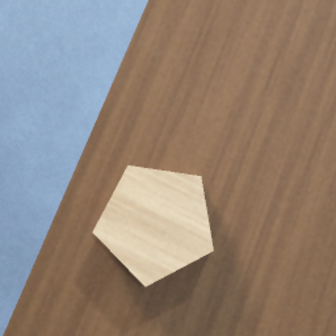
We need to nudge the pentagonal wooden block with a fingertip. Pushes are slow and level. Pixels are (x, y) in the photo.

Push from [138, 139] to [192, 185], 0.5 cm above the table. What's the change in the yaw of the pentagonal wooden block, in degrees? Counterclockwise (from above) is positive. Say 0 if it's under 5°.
-18
